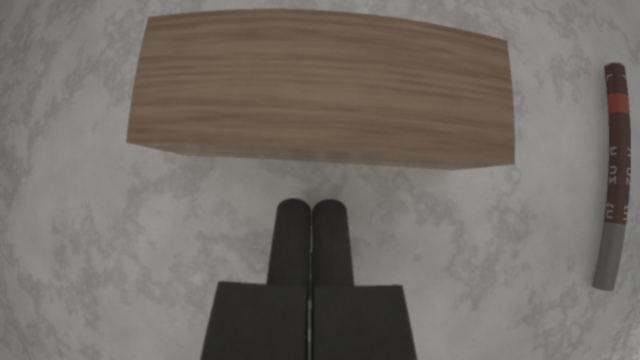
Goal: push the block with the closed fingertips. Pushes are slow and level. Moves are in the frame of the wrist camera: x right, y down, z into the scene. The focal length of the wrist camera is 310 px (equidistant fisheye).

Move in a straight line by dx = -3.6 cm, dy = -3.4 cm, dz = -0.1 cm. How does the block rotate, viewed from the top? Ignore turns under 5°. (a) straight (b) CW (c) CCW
b
